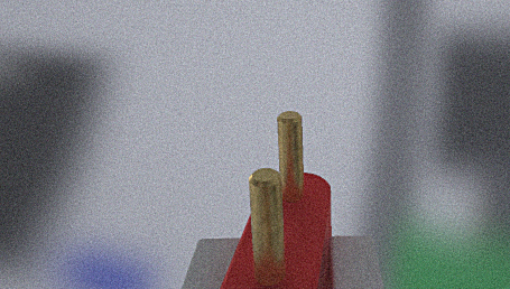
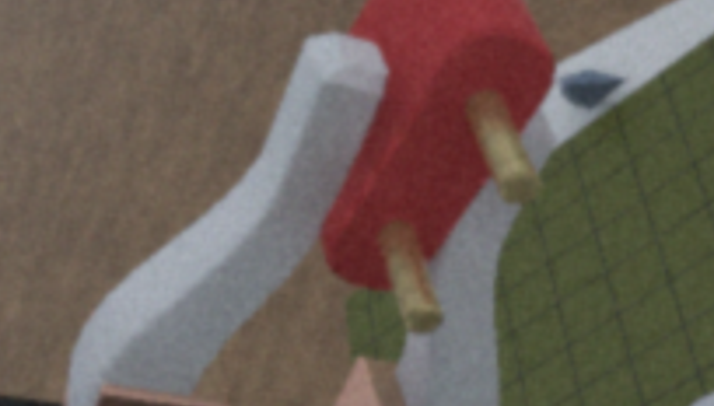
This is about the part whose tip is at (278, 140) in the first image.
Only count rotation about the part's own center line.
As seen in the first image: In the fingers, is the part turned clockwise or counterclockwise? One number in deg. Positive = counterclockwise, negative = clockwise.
-8
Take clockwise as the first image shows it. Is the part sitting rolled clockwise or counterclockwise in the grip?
clockwise
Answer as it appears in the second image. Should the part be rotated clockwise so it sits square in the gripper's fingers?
no
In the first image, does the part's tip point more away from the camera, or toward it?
toward
